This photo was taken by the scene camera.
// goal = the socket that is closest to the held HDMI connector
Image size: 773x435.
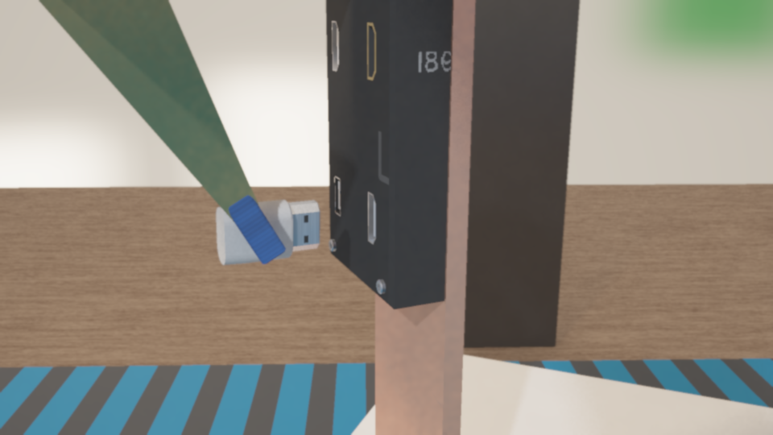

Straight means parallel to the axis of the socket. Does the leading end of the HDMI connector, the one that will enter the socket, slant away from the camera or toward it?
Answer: away

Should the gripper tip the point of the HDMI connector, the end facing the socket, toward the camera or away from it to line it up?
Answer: Toward the camera

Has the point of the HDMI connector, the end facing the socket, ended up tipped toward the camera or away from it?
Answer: Away from it
